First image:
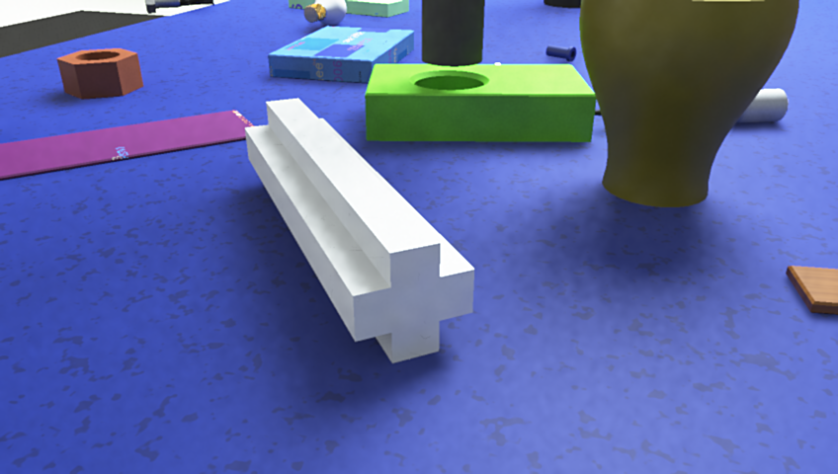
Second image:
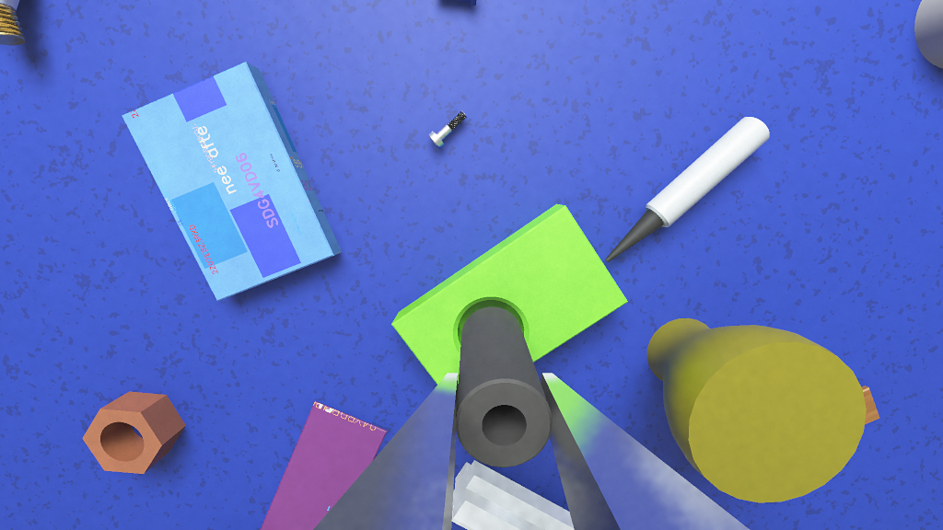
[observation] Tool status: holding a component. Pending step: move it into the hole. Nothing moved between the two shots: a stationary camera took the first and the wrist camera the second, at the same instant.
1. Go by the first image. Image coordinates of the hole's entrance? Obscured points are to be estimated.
[449, 79]
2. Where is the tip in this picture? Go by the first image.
[451, 59]
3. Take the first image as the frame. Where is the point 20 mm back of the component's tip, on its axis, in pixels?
[453, 9]
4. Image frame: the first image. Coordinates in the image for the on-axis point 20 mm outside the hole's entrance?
[450, 30]
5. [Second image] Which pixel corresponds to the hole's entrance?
[491, 333]
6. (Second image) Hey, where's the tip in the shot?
[491, 335]
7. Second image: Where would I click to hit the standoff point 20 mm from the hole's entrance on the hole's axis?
[493, 351]
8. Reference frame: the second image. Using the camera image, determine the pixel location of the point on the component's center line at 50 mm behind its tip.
[499, 393]
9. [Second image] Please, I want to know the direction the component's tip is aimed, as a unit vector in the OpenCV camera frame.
[0.00, -0.18, 0.98]
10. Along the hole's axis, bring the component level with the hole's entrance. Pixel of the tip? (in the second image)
[490, 329]
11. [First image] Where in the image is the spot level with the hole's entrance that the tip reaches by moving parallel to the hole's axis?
[451, 78]
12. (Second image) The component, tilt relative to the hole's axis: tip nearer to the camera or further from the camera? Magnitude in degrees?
0°
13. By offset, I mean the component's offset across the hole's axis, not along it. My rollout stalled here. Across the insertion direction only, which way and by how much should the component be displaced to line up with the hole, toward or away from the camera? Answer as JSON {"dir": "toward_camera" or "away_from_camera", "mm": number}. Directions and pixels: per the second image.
{"dir": "away_from_camera", "mm": 1.8}
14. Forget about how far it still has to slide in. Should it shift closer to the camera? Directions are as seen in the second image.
No
